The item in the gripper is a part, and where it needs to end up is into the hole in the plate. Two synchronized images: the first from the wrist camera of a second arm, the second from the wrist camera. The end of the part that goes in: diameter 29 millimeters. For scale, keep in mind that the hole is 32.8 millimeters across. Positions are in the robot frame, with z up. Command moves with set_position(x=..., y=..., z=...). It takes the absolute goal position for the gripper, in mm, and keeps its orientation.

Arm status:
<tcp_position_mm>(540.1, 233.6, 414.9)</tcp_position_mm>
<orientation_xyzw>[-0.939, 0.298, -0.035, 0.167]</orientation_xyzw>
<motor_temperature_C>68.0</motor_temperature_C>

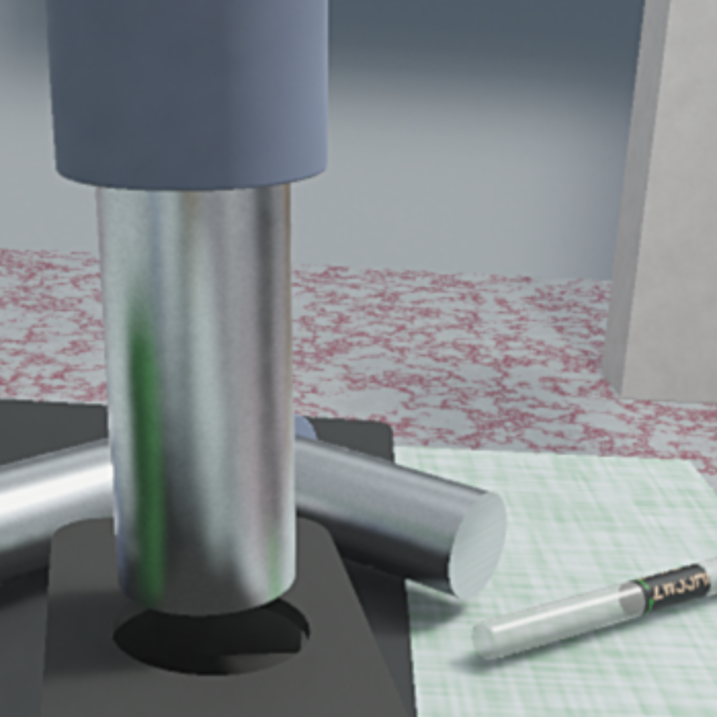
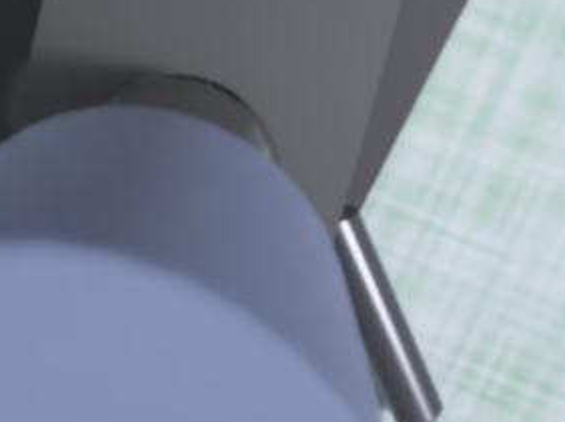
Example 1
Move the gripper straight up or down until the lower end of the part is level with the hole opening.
set_position(x=540.1, y=233.6, z=406.2)
